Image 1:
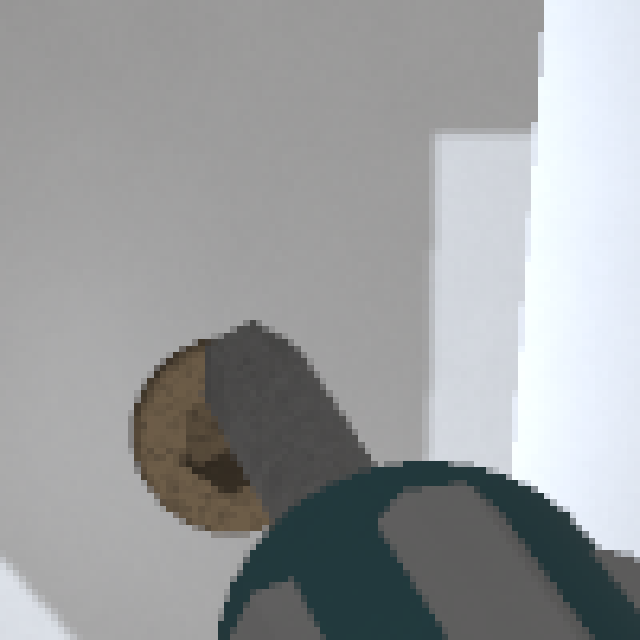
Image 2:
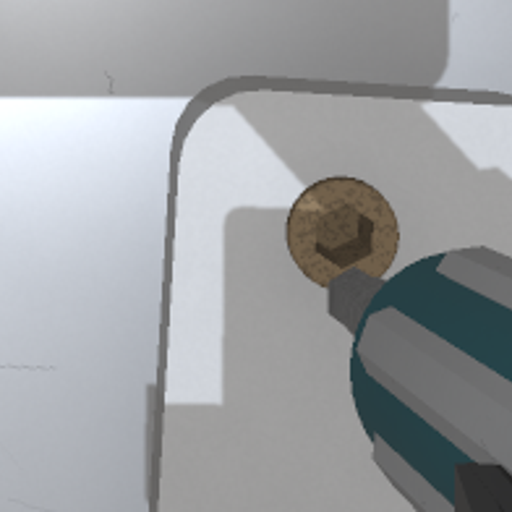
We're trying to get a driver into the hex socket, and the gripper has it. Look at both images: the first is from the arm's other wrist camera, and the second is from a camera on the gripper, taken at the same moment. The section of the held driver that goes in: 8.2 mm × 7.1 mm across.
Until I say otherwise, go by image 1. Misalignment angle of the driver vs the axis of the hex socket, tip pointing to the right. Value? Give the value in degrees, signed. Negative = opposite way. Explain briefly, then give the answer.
Tip at x=249, y=369
30 mm back along its center line: x=342, y=524
If it were straight, that would be at x=364, y=469
The difference has a component of 21.4 px to the left
At about 14.78 px/mm, that's 21.4 / 14.78 = 1.4 mm
Its back end leans asin(1.4 / 30) = 3° that way, so its tip points to the right
So: 3
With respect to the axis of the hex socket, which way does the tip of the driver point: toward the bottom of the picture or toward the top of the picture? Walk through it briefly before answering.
Tip at x=249, y=369
30 mm back along its center line: x=342, y=524
If it were straight, that would be at x=364, y=469
The difference has a component of 55.5 px toward the bottom of the picture
At about 14.83 px/mm, that's 55.5 / 14.83 = 3.7 mm
Its back end leans asin(3.7 / 30) = 7° that way, so its tip points toward the top of the picture
So: Up
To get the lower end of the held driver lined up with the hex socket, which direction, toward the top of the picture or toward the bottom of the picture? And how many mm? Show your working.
Tip at x=249, y=369, hex socket at x=234, y=439
Gap along the axis ≈ 5.3 mm
Pushed straight in, it lands at x=231, y=353
Its miss has a component of 86.0 px toward the top of the picture
Scale that way ≈ 12.66 px/mm
Offset = 86.0 / 12.66 = 6.8 mm
So: Down, 6.8 mm
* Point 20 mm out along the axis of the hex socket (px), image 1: x=304, y=508
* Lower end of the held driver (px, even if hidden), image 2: x=353, y=297
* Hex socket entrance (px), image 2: x=344, y=236
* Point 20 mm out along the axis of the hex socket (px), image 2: x=374, y=276
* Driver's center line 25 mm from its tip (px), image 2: x=403, y=330
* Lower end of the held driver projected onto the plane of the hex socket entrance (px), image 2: x=346, y=286
